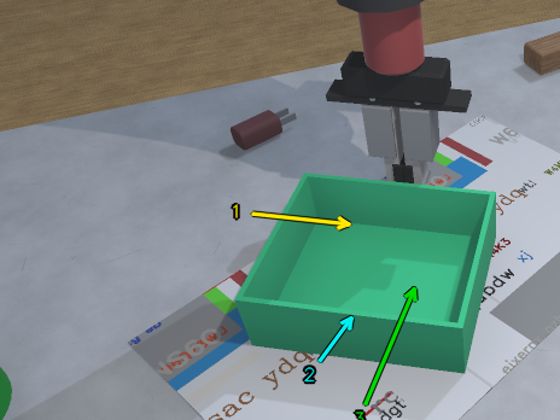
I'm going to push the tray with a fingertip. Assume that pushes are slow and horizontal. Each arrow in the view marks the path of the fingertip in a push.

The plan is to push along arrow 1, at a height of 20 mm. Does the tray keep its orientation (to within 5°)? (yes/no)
no
